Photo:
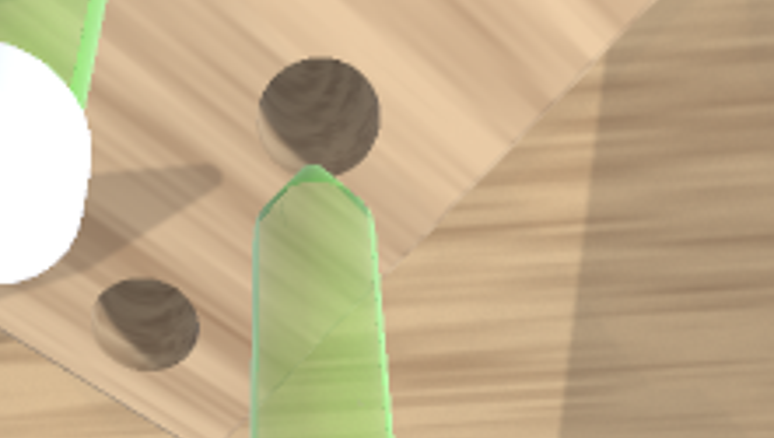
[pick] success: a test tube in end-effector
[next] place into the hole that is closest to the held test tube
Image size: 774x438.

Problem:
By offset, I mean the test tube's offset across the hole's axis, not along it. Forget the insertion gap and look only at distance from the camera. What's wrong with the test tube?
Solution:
Too far from the camera.
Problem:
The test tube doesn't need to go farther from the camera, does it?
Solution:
No, it doesn't.
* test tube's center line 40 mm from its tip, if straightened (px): (320, 371)
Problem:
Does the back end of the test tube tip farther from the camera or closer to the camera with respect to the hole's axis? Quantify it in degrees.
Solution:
farther, 3°
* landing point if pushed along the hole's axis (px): (310, 145)
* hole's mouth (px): (318, 120)
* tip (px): (312, 177)
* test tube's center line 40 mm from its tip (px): (319, 387)
